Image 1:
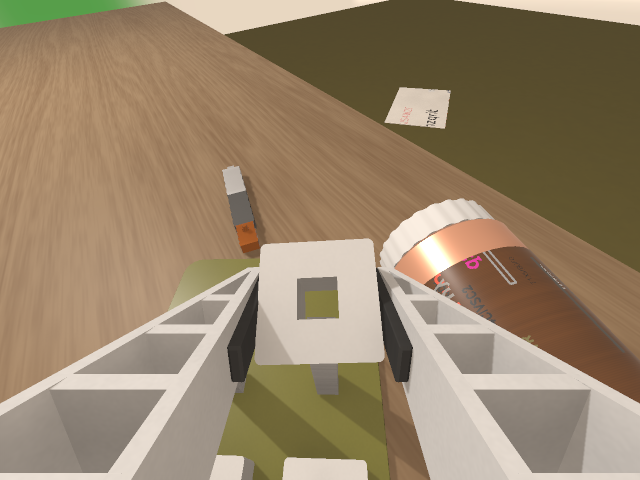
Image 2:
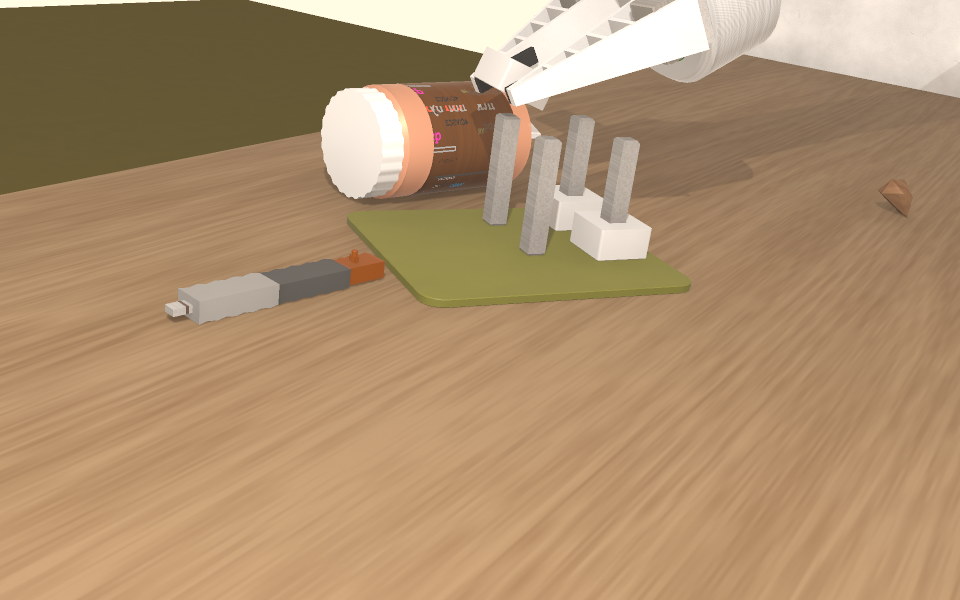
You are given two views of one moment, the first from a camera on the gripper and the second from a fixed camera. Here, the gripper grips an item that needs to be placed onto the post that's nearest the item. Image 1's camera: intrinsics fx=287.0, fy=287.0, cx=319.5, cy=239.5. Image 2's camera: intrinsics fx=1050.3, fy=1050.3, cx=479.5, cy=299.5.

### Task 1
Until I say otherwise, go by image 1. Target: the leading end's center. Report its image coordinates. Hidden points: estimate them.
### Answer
(322, 307)
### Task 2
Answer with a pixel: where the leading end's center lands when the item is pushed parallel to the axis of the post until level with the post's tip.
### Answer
(324, 324)
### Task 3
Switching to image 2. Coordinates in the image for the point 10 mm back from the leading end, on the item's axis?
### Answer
(517, 72)
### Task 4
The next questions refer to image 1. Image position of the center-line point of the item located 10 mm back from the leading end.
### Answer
(318, 301)
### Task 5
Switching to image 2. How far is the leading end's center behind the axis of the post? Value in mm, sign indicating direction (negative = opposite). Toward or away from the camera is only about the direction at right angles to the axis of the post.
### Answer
0.2
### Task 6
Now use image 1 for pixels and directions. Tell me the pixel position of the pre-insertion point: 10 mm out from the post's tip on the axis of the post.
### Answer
(317, 311)
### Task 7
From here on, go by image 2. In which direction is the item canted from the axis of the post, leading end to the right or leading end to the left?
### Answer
left
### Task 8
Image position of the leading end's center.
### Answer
(507, 93)
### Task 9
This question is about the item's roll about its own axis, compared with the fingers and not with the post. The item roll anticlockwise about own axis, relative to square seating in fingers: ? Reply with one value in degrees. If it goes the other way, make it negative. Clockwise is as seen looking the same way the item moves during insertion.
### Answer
1
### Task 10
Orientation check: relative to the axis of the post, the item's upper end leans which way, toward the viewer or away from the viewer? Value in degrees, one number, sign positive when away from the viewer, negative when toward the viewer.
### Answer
9
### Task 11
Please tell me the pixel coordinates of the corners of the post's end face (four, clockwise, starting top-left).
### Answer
(499, 112), (511, 113), (517, 116), (505, 116)
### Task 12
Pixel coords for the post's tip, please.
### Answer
(508, 114)
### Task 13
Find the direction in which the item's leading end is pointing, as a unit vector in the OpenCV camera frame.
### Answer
[-0.44, 0.88, 0.21]
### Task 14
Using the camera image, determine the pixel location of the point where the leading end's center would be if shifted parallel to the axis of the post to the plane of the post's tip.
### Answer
(504, 114)
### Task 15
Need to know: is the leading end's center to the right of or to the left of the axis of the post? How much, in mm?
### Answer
left, 1.8 mm
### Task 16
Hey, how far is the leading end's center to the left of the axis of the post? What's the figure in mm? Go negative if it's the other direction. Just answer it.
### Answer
1.8
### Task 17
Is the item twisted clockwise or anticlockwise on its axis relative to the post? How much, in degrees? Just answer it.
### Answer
anticlockwise, 2°
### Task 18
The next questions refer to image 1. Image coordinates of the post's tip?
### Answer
(320, 329)
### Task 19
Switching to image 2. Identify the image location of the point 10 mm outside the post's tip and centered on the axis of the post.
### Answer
(511, 92)
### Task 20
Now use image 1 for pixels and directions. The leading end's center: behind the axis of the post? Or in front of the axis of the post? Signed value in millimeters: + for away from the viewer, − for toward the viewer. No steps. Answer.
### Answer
1.3
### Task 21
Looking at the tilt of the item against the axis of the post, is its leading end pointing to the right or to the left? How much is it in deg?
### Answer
right, 3°
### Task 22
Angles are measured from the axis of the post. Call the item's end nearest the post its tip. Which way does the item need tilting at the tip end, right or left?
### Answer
Left
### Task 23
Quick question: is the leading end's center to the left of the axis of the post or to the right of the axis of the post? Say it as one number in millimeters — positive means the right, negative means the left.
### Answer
1.2
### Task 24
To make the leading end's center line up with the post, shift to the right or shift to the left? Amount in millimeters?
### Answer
left, 1.2 mm
